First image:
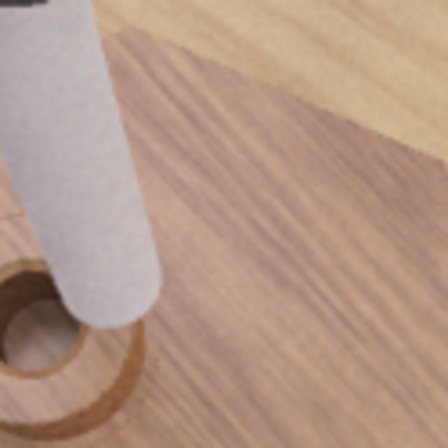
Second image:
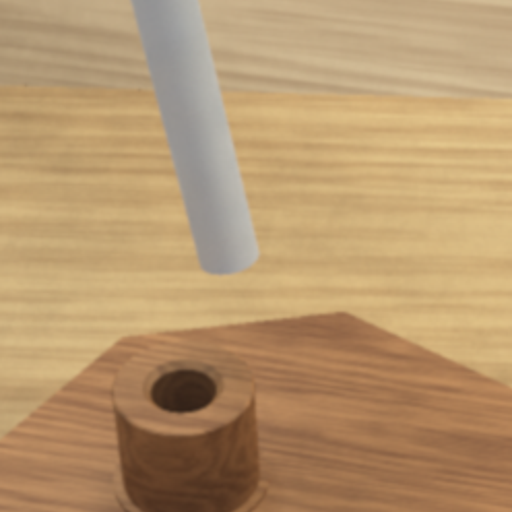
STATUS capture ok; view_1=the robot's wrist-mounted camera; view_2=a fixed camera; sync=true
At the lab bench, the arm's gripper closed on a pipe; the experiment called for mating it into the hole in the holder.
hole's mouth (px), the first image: (29, 318)
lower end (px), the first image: (110, 279)
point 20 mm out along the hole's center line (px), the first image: (10, 292)
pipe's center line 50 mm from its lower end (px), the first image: (38, 74)
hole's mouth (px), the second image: (183, 386)
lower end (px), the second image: (229, 258)
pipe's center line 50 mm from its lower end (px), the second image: (173, 35)
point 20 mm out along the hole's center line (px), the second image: (176, 312)
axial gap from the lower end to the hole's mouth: 27.8 mm
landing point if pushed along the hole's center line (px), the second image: (236, 361)
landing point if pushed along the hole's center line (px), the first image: (124, 317)
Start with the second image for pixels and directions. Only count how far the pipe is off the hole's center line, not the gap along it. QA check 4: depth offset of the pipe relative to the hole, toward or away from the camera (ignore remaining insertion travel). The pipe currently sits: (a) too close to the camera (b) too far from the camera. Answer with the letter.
b
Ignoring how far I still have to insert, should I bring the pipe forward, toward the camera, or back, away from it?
I should bring it forward.
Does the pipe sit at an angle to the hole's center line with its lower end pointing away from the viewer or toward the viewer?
toward
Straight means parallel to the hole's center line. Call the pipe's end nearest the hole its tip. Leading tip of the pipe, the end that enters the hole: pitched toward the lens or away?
Toward the lens
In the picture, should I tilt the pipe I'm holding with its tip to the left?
Yes
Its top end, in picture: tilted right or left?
left
